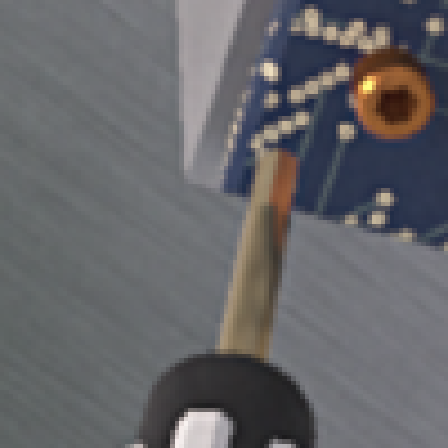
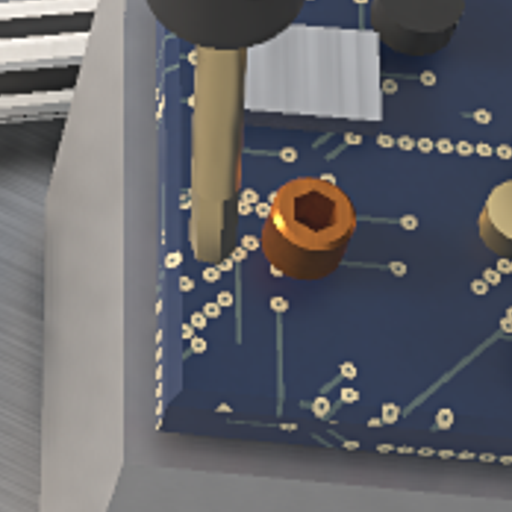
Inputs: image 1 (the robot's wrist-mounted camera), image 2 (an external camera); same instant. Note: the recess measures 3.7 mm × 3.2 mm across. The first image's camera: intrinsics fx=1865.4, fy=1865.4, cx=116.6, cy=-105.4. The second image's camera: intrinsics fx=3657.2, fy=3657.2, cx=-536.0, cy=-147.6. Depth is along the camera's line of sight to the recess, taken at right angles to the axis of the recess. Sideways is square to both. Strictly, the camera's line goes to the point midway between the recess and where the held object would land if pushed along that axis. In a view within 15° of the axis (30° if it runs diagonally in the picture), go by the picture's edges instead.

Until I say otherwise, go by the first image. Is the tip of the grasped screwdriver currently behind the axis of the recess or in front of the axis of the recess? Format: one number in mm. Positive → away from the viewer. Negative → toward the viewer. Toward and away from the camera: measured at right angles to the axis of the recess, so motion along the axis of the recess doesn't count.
1.1
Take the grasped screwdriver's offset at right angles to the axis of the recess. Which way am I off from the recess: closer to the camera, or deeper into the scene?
Deeper into the scene.
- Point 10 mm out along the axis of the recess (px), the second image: [341, 143]
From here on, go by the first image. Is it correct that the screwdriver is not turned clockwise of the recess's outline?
Yes
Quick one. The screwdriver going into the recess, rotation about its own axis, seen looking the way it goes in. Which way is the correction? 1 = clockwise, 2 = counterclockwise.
1
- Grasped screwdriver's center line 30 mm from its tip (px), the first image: [241, 366]
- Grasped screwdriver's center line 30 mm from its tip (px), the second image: [222, 35]
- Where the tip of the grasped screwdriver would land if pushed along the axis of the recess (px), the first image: [275, 144]
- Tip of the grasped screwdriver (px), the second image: [212, 246]
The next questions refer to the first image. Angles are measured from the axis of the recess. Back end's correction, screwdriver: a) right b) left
a
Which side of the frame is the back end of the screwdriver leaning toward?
Left
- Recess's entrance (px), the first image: [396, 105]
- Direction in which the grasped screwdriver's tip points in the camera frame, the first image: [0.16, -0.29, 0.94]
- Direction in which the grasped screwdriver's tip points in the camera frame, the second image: [0.15, 0.55, 0.82]
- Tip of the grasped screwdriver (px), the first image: [278, 166]
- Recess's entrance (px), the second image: [315, 211]
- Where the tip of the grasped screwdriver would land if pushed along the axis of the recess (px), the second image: [203, 271]
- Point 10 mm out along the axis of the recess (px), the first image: [413, 160]
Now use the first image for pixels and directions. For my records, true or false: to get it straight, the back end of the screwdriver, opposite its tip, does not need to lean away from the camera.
False
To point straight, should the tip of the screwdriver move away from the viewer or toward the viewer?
toward
